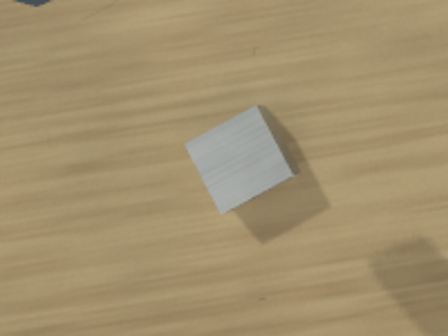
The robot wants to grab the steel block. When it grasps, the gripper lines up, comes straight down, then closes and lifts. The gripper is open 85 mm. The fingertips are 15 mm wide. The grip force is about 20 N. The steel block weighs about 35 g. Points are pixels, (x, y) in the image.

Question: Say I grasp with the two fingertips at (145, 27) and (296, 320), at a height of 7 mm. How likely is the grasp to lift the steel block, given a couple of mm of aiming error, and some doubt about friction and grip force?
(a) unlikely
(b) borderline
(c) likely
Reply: c
